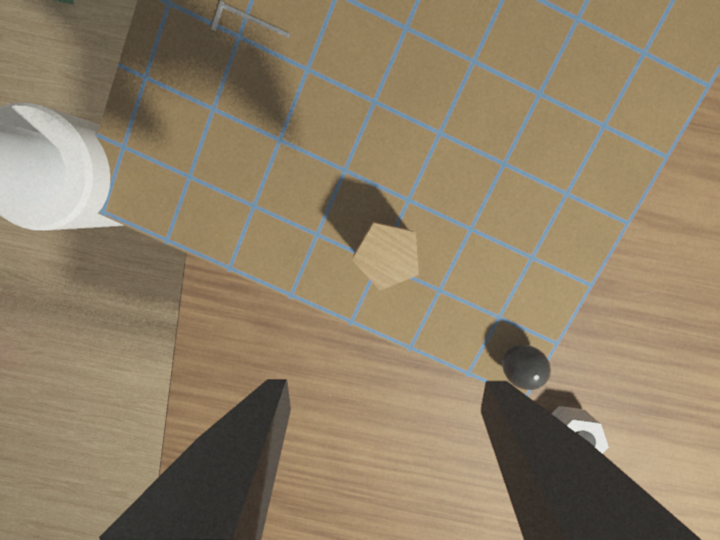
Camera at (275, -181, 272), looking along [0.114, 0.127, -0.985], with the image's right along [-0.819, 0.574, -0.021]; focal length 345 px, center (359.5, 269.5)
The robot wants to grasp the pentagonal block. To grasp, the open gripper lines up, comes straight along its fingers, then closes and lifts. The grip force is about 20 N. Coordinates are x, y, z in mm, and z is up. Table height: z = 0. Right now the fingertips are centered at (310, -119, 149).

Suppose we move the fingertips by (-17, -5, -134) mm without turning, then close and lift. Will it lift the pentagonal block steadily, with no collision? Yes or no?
No

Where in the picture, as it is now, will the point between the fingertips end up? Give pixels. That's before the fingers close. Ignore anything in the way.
(391, 285)

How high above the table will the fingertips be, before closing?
14 mm

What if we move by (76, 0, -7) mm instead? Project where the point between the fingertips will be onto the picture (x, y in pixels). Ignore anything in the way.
(238, 477)
